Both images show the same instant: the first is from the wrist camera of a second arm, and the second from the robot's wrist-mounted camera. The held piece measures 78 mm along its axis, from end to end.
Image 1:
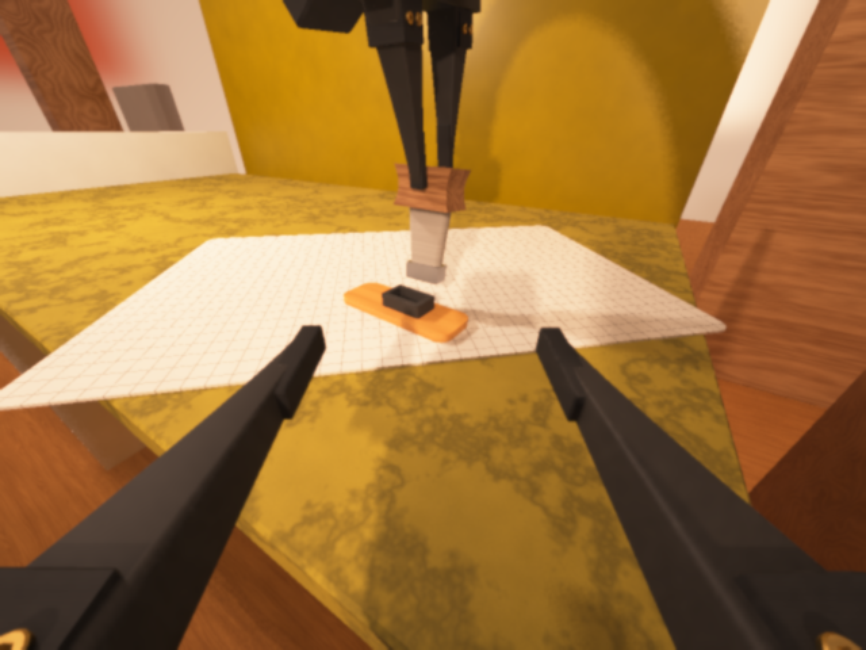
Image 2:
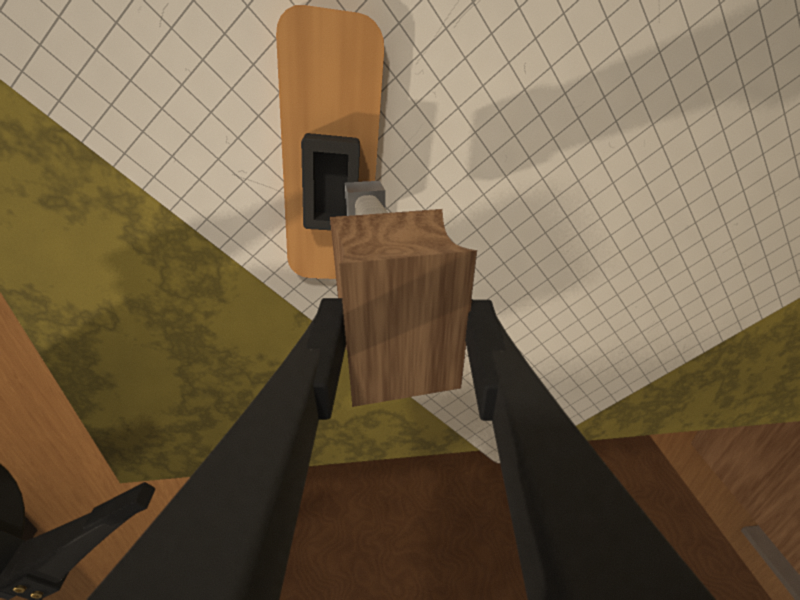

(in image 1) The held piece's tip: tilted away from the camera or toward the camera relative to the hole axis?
toward
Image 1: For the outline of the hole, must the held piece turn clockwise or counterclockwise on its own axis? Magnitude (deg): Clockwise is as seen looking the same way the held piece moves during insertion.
clockwise, 6 degrees
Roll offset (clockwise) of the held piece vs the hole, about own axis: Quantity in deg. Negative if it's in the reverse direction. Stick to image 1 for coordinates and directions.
-6
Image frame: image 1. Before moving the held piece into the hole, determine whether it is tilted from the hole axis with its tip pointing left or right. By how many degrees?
left, 4 degrees
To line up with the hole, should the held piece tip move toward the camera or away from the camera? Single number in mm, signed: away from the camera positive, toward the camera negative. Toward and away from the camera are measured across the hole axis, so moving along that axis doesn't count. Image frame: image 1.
-6
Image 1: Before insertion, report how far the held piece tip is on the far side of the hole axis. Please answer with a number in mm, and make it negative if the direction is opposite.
6
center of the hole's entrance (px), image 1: (407, 294)
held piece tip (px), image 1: (425, 279)
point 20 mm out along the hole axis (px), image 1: (407, 270)
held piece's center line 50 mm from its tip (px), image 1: (430, 210)
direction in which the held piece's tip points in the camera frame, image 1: [-0.08, 0.89, 0.44]
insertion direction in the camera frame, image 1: [-0.01, 0.85, 0.53]
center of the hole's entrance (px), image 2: (330, 188)
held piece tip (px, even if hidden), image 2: (363, 215)
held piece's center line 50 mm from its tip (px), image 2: (387, 278)
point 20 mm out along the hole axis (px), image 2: (327, 205)
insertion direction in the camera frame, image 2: [-0.11, -0.54, 0.84]
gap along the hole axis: 10 mm
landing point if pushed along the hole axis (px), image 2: (363, 206)
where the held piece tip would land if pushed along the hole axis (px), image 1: (425, 290)
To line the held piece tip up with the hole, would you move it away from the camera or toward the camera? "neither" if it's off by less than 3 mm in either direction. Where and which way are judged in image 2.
toward
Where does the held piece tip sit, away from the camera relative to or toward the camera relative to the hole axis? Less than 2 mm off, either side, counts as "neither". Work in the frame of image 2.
away
